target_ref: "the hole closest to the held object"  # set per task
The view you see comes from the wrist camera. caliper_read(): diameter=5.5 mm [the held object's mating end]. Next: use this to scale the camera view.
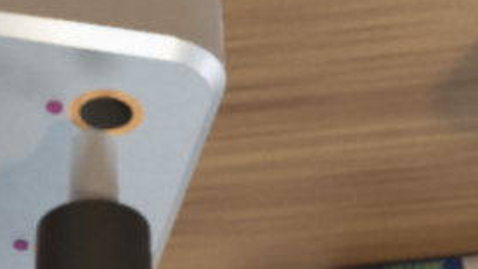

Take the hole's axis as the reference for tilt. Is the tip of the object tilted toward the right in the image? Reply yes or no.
no
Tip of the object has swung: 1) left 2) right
1
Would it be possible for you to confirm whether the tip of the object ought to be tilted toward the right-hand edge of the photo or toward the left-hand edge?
It ought to be tilted toward the right-hand edge.
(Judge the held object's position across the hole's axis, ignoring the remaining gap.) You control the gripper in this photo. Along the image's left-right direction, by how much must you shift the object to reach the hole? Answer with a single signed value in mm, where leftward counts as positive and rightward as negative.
-1 mm
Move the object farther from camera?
Yes
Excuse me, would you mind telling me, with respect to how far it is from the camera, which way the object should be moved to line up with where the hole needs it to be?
Farther from the camera
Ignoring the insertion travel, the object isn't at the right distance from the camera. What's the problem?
It's too close to the camera.
